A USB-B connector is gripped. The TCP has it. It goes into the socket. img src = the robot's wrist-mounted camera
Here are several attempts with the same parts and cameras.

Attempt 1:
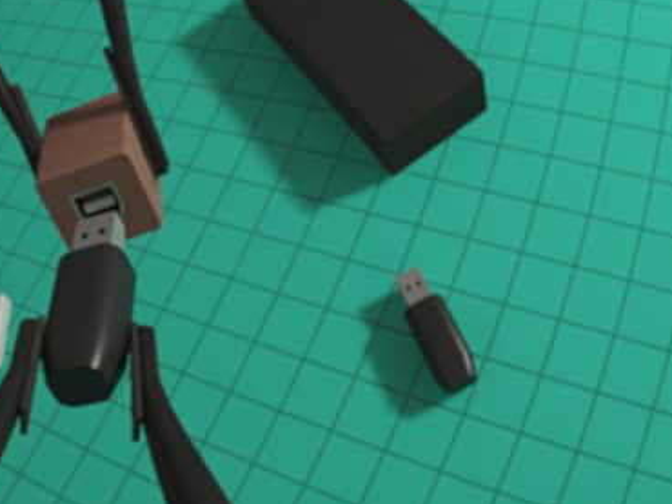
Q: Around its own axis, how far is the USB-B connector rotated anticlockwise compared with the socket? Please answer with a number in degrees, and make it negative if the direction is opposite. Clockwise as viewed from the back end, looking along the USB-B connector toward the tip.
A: 0

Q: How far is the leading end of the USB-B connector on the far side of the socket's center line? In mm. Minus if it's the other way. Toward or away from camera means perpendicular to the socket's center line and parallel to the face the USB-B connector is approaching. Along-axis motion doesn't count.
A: -2.0

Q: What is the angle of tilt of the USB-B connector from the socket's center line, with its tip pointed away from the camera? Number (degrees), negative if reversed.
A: -4

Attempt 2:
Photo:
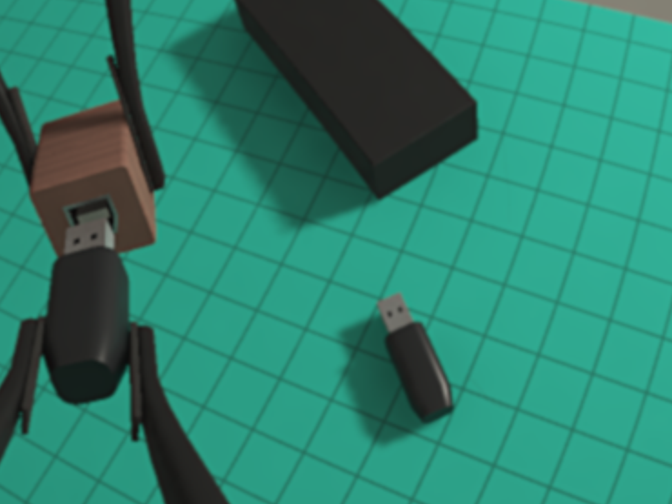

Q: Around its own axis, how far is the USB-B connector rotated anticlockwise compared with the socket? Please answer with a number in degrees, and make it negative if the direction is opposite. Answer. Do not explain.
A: 0

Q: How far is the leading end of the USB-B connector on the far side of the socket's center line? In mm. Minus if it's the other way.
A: 0.1

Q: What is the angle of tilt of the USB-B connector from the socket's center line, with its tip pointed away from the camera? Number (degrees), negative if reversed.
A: 0

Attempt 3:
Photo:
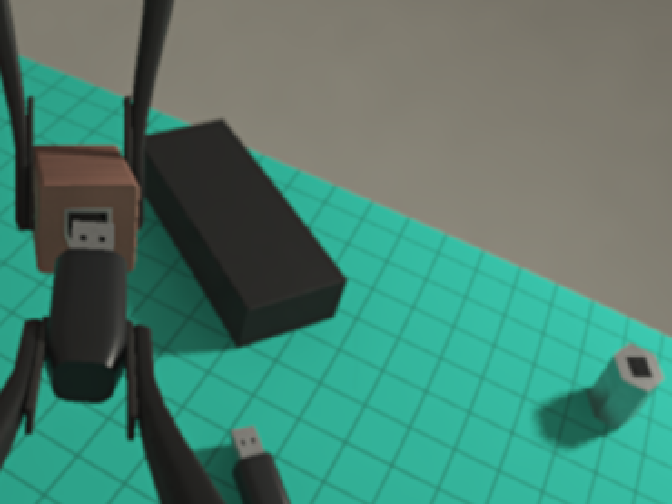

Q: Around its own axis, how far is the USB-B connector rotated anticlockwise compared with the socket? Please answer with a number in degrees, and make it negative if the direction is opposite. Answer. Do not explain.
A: 0

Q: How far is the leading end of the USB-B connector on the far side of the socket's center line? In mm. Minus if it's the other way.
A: -3.1

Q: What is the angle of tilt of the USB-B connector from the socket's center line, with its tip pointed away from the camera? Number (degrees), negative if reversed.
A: -10

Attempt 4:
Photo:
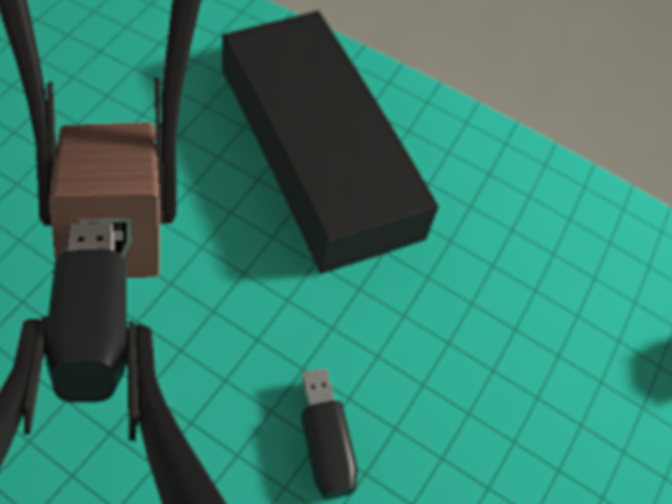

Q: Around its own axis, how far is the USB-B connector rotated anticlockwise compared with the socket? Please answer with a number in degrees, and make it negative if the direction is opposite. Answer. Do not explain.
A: 2

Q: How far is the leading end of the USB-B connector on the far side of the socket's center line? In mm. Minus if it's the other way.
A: -0.1

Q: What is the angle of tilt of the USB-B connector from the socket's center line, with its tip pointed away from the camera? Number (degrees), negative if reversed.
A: 0

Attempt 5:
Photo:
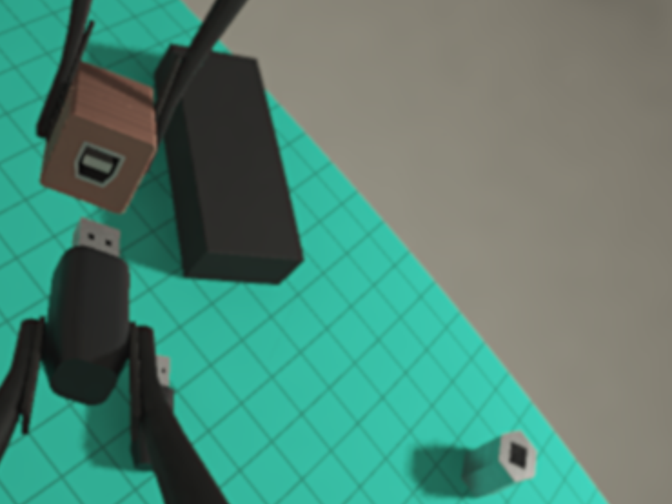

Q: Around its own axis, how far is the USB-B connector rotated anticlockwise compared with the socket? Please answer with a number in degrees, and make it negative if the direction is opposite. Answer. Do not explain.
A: 0

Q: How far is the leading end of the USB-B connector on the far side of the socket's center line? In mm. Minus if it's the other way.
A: -0.1

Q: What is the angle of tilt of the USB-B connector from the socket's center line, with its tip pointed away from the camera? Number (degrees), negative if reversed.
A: 0

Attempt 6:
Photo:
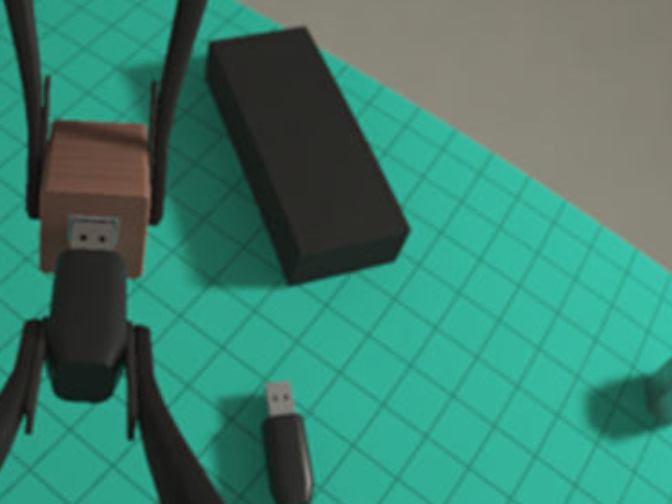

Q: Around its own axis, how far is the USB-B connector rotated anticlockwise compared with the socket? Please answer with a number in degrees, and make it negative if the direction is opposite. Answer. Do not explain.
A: 0

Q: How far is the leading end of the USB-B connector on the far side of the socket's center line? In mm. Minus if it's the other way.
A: 0.0

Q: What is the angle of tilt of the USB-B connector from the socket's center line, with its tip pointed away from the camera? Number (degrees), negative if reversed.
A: 0

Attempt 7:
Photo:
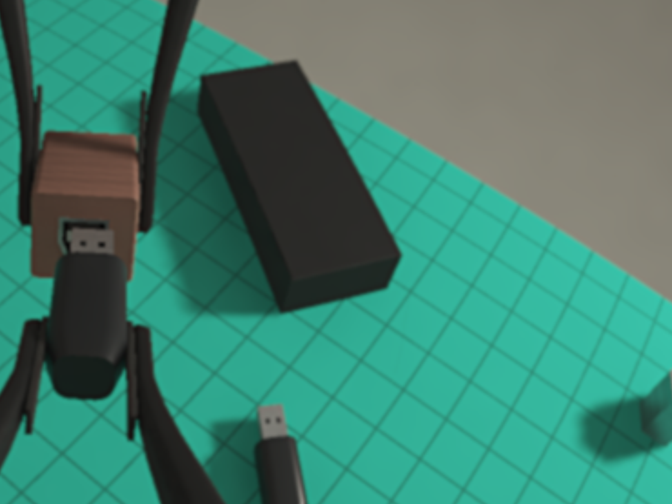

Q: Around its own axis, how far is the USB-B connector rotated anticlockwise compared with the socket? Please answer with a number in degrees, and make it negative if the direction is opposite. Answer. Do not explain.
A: 0

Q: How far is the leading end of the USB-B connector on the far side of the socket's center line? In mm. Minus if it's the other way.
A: -0.1

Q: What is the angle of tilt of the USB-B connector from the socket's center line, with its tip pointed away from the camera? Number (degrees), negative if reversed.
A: 0

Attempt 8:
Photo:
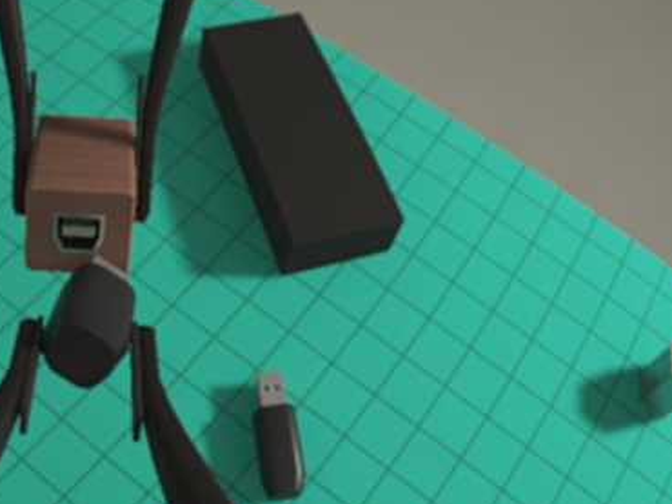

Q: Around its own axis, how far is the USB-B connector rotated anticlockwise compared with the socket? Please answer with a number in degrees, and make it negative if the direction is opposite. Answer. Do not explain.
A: -29

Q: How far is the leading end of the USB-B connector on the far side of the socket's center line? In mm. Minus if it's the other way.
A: 9.4

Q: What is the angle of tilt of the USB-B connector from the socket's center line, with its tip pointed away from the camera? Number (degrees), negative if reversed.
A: 21
